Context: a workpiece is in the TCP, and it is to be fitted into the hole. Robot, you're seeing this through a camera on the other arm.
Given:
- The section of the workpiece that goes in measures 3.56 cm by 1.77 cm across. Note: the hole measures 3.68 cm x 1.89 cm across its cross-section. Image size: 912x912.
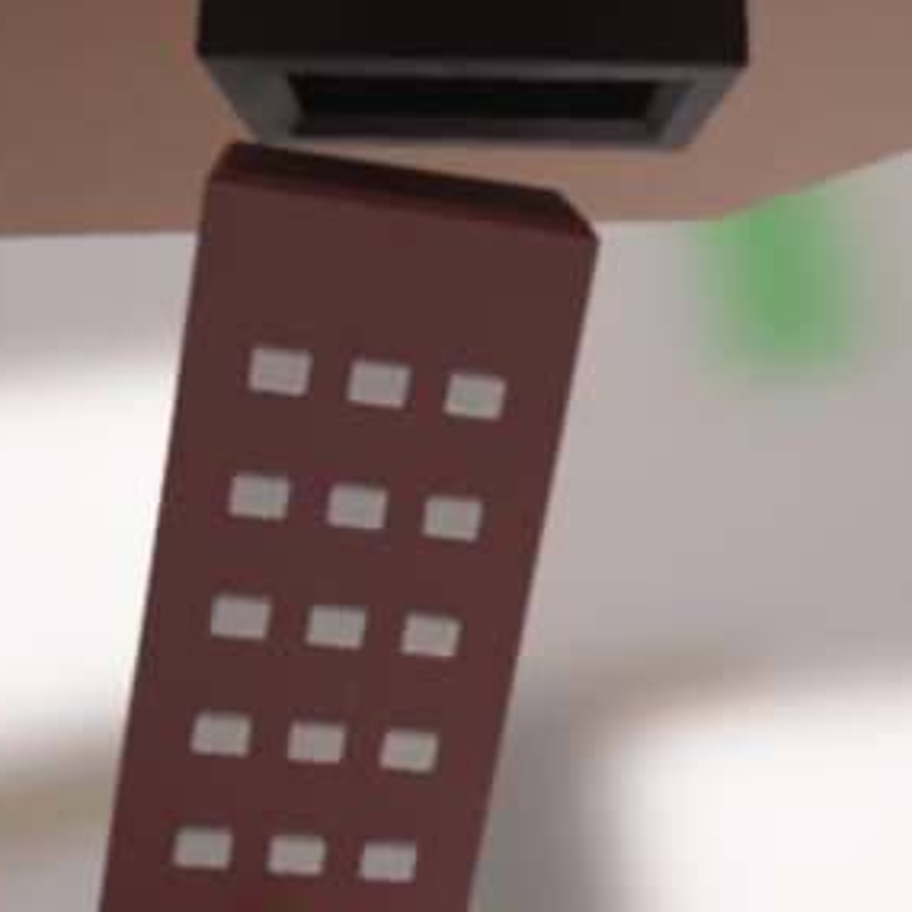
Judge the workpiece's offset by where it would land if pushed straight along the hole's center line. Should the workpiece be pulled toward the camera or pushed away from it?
pushed
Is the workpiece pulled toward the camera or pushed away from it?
pulled
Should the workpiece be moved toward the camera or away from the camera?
away from the camera
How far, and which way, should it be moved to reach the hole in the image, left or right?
6 mm right
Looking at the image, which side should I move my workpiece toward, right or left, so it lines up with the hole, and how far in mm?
Right, 6 mm
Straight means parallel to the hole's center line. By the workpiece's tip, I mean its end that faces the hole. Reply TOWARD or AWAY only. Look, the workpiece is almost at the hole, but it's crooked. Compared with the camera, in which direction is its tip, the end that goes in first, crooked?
TOWARD
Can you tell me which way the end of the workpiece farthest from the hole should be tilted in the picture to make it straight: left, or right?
Right
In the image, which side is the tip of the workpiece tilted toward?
Right
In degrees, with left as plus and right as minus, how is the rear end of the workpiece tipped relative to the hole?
+8°
